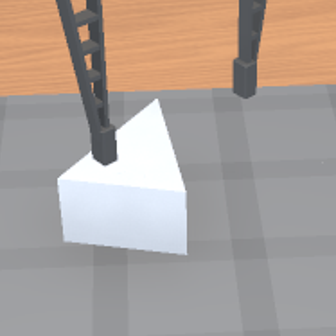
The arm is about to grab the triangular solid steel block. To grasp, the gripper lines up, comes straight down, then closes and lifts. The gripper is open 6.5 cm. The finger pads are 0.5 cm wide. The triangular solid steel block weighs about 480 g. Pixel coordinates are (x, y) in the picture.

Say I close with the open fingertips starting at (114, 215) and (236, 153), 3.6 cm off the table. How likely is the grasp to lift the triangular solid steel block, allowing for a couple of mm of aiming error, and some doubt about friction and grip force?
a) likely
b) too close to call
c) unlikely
c
